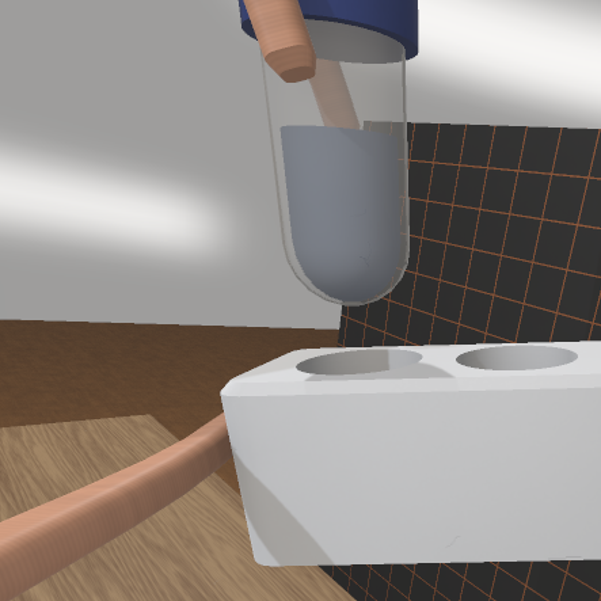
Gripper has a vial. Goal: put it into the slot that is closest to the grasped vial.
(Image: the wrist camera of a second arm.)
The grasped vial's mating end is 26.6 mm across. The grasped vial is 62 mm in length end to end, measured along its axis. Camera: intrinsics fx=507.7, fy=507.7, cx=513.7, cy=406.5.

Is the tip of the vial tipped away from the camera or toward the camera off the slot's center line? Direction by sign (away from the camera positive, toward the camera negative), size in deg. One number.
6

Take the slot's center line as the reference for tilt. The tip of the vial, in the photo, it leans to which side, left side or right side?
left

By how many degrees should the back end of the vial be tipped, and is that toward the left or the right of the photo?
3°, toward the left.

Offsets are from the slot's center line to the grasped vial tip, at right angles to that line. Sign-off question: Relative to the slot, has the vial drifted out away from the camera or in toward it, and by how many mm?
Out away from the camera, 5.5 mm
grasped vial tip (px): (352, 303)
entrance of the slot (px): (361, 360)
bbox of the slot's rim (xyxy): [295, 349, 422, 374]
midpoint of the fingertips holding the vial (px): (325, 111)
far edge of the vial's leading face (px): (352, 301)
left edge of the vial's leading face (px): (340, 303)
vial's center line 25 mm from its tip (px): (344, 184)
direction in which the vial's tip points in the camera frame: [-0.05, 0.93, 0.37]
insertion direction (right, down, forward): [0.03, 0.95, 0.30]

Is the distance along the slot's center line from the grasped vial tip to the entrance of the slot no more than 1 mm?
no
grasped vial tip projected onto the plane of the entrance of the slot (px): (358, 356)
